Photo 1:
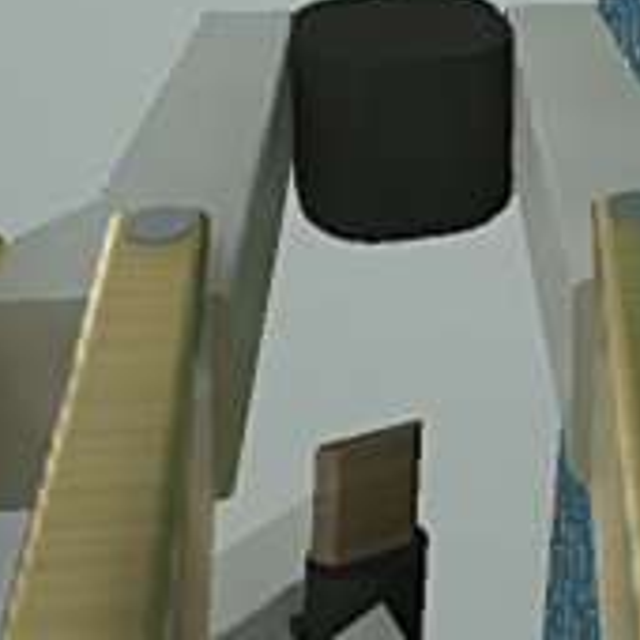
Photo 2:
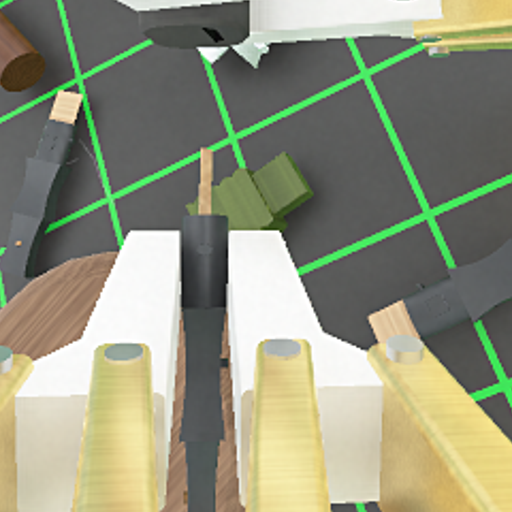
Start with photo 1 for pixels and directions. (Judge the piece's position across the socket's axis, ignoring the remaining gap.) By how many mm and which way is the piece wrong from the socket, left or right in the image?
2.9 mm left
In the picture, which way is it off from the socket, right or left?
left
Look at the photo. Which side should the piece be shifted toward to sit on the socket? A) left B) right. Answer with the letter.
B
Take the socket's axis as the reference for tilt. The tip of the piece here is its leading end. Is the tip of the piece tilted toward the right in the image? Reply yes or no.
yes
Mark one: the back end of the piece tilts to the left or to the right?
left
